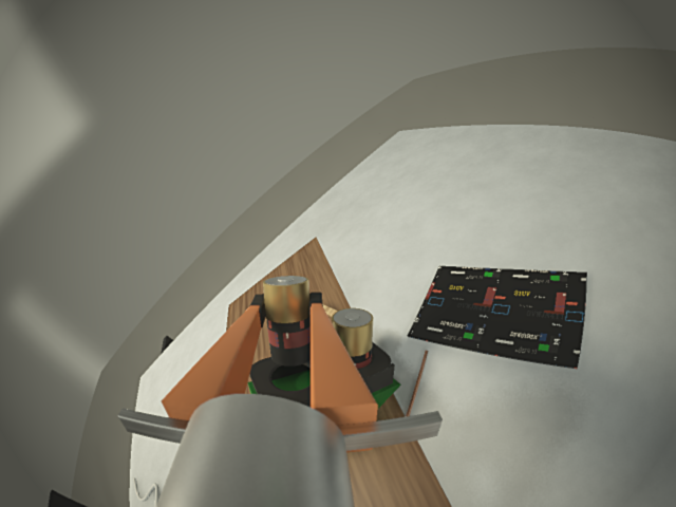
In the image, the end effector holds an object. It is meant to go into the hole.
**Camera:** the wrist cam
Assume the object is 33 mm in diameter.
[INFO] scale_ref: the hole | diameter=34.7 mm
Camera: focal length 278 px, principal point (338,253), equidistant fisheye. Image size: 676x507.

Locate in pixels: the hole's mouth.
(292,375)

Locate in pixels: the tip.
(292,356)

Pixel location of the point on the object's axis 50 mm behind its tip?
(286,294)

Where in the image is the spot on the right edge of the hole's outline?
(314,372)

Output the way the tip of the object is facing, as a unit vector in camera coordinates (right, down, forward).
[0.03, 0.99, 0.13]

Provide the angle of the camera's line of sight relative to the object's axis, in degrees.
62 degrees

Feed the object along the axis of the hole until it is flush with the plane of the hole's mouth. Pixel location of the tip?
(293,369)

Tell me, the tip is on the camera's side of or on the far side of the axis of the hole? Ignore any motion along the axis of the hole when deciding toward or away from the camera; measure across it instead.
Far side

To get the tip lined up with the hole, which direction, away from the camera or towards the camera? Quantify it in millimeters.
Towards, 7.4 mm

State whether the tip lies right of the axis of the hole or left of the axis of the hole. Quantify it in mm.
Right, 1.4 mm

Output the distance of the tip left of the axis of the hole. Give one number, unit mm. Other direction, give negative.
-1.4

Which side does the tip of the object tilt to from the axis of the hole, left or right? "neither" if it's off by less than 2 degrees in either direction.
neither

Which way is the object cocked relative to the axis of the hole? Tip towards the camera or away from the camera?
Towards

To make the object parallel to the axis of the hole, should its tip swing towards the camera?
No
